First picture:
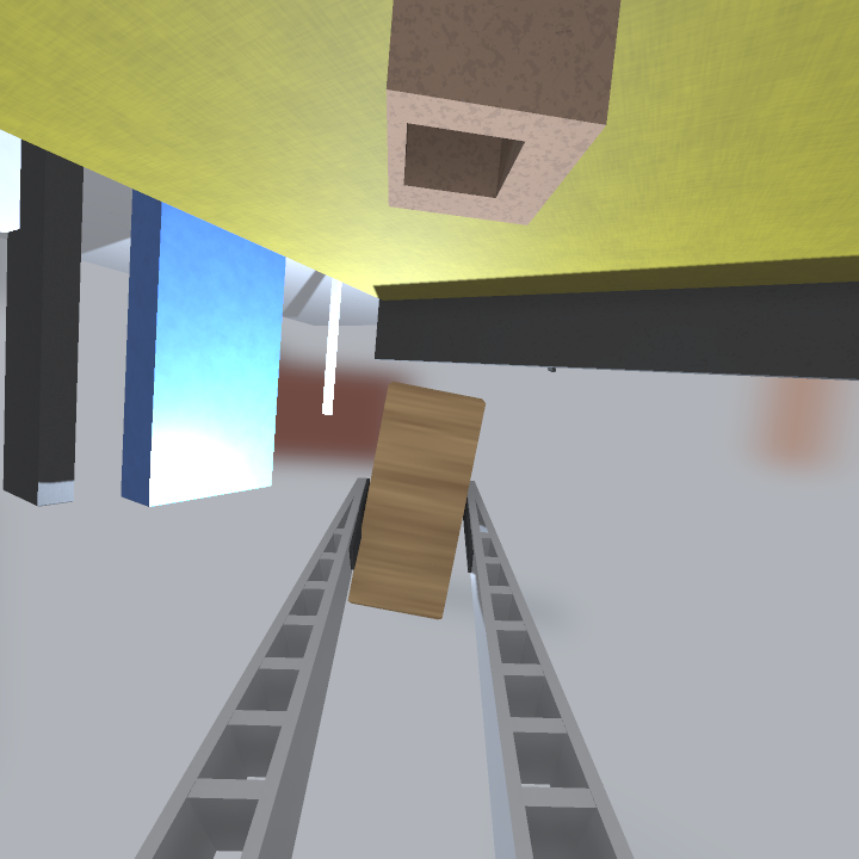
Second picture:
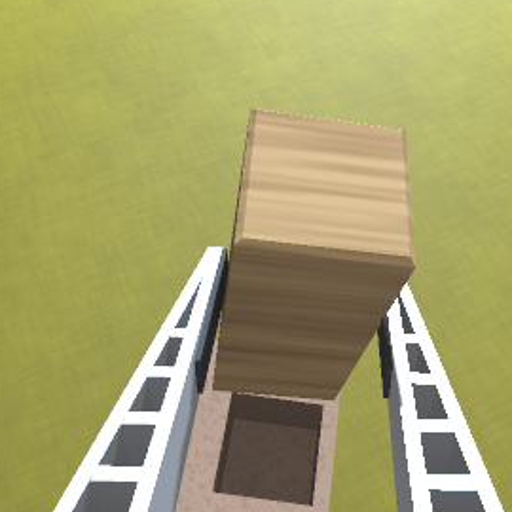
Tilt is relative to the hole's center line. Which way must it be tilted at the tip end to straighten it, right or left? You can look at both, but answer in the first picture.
left
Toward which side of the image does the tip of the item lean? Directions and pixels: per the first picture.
Right
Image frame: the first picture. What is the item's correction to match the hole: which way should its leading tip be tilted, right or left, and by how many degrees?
Left, 6 degrees
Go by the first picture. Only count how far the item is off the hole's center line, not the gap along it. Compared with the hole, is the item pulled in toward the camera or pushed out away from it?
Pushed out
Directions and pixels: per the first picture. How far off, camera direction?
7.7 mm too far from the camera.
